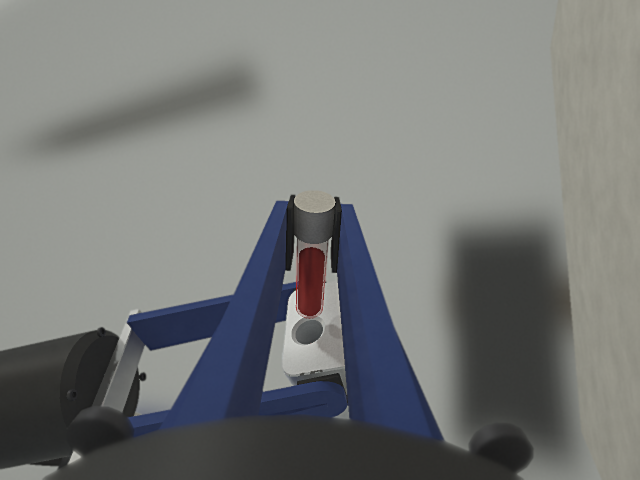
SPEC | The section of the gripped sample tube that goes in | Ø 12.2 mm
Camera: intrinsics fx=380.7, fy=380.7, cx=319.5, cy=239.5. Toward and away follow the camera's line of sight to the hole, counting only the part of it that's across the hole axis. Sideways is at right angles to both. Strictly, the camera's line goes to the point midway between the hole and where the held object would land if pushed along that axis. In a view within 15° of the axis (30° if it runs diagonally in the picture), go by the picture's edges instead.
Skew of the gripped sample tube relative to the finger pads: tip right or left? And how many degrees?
0°
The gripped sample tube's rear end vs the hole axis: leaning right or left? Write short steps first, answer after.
Tip at [309, 309]
50 mm back along its center line: [313, 217]
If it were straight, that would be at [264, 223]
The difference has a component of 45.3 px right
At about 2.72 px/mm, that's 45.3 / 2.72 = 16.7 mm
Its rear end leans asin(16.7 / 50) = 20° that way, so its tip points left
Answer: right
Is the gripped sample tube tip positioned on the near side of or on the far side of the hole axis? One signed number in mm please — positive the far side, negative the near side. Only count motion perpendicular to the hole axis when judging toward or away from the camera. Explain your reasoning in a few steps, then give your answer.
Tip at [309, 309], hole at [308, 329]
Gap along the axis ≈ 9.5 mm
Pushed straight in, it lands at [316, 322]
Its miss has a component of 2.8 px to the far side
Scale that way ≈ 1.64 px/mm
Offset = 2.8 / 1.64 = 1.7 mm
Answer: 1.7
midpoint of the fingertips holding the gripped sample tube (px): [313, 224]
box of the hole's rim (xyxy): [294, 318, 321, 342]
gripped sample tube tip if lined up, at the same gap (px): [300, 317]
